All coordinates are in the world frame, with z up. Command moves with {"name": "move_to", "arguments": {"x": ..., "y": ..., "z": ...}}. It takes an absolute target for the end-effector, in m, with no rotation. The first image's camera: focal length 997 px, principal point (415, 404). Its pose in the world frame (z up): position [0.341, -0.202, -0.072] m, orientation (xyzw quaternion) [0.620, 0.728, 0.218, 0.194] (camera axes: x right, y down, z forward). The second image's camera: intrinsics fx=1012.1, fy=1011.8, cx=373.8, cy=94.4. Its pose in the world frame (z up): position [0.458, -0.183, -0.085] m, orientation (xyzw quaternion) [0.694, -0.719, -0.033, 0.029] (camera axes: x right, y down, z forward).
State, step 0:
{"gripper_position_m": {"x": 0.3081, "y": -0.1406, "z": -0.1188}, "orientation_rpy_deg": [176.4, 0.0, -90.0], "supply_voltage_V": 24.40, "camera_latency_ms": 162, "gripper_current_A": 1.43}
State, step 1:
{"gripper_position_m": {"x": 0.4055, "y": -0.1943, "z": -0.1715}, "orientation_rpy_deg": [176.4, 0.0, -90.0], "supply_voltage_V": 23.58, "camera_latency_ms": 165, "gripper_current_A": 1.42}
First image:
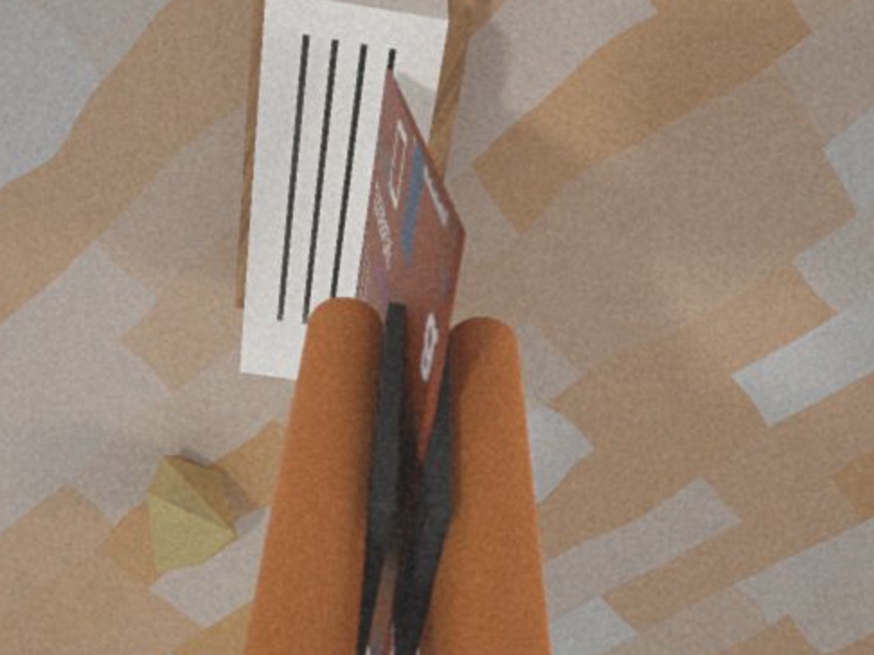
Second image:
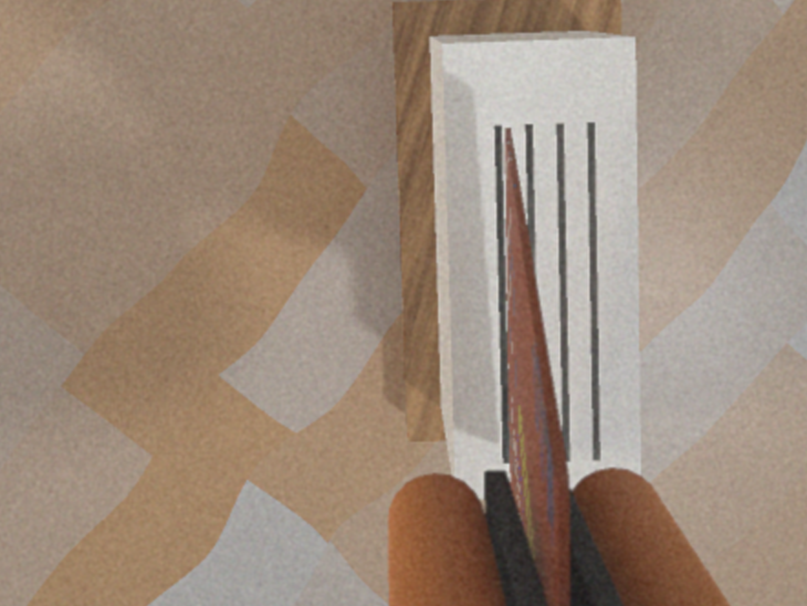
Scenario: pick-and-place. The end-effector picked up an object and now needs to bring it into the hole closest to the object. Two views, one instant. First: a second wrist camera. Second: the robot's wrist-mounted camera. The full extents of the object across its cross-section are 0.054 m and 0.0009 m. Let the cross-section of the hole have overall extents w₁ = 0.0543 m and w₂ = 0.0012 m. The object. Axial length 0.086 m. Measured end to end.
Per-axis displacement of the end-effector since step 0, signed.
{"x": 0.0974, "y": -0.0537, "z": -0.0527}

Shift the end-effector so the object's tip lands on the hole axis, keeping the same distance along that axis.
{"name": "move_to", "arguments": {"x": 0.4040, "y": -0.1942, "z": -0.1715}}
